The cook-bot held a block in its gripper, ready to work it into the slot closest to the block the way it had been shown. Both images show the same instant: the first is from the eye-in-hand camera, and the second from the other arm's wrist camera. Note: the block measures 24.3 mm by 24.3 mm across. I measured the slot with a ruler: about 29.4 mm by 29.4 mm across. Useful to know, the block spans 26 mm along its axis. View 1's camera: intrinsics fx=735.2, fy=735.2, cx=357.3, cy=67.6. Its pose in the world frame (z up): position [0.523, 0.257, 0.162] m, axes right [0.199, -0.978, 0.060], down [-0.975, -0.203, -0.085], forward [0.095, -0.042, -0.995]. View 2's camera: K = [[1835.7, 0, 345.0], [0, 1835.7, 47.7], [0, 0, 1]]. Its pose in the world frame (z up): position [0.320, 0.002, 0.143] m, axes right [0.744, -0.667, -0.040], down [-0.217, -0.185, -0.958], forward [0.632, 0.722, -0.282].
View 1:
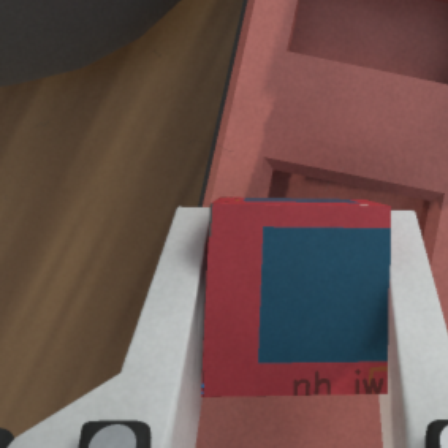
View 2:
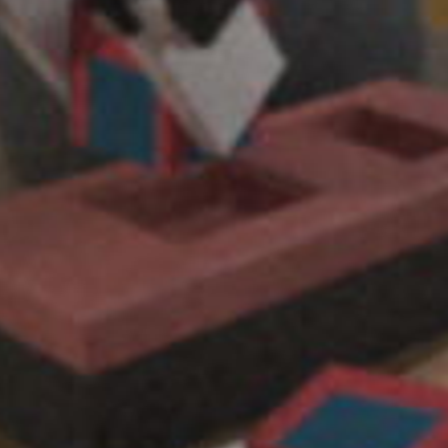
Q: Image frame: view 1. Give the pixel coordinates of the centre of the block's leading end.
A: x=291, y=272
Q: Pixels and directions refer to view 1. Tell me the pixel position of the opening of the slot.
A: x=336, y=267
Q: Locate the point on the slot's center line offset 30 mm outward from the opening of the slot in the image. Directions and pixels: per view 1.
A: x=342, y=307
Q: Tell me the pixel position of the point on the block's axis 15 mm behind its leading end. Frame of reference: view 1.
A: x=295, y=285
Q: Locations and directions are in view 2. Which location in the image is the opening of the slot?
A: x=198, y=194
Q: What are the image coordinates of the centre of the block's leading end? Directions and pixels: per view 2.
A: x=165, y=141
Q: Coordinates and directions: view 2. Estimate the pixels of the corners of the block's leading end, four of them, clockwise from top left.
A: x=68, y=141, x=163, y=111, x=262, y=142, x=168, y=175
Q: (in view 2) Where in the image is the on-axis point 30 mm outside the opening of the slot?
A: x=187, y=30
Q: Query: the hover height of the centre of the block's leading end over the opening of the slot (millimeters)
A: 8
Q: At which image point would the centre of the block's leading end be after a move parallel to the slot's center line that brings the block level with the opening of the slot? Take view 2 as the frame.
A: x=168, y=184
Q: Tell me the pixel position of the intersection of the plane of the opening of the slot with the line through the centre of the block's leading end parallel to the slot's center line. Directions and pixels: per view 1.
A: x=292, y=263
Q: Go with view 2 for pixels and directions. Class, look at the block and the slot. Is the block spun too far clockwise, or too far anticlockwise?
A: anticlockwise
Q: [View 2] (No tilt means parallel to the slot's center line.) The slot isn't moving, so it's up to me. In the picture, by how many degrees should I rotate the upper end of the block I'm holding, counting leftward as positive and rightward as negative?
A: 5°
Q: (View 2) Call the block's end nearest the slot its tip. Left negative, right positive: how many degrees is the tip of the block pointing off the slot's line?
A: -5°
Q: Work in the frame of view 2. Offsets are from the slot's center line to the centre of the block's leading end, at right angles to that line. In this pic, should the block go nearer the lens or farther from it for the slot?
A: Nearer
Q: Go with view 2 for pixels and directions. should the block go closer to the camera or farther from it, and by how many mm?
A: closer to the camera, 6 mm
